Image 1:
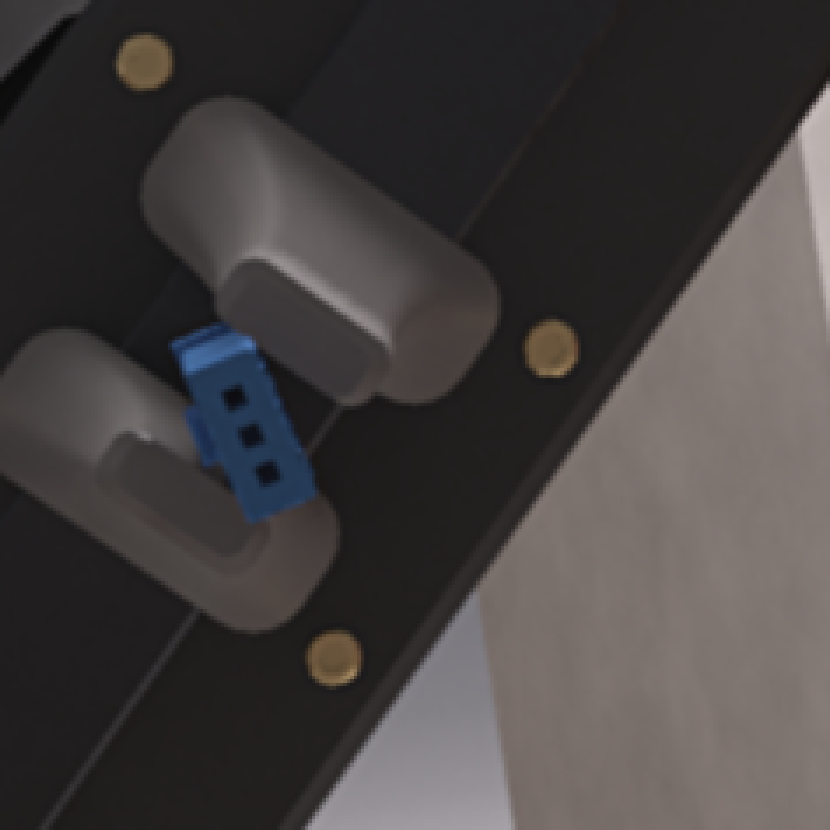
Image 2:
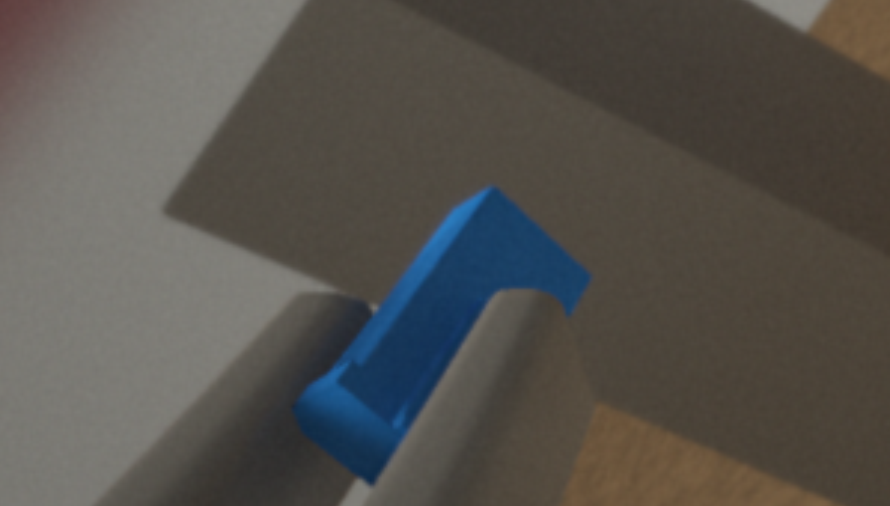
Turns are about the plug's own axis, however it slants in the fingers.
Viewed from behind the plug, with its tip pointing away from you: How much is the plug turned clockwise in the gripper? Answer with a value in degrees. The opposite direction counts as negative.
-32
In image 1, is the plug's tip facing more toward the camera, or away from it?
toward
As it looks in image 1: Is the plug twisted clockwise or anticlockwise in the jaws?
clockwise
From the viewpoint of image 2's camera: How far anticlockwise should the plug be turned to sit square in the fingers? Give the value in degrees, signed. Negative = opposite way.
-32
